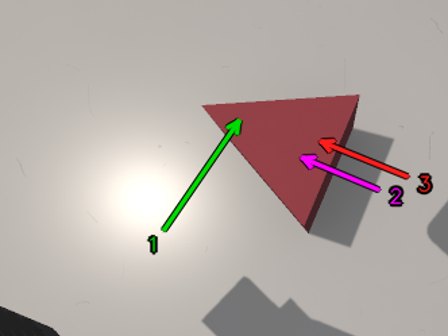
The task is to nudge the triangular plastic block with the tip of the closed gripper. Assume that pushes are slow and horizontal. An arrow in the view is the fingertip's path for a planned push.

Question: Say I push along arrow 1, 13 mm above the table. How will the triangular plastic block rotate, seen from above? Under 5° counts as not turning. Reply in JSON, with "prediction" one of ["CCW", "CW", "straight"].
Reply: {"prediction": "CW"}
